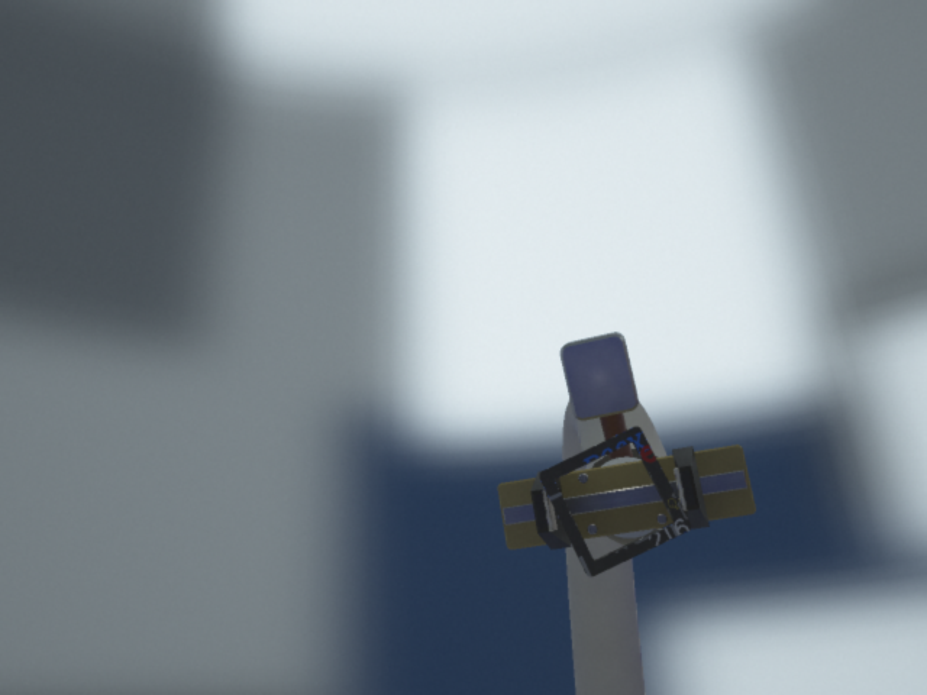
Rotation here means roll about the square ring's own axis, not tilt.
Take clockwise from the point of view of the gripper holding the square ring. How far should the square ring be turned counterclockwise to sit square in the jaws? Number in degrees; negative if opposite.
16.5
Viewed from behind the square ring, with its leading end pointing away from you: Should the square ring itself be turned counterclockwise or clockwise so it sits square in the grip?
counterclockwise
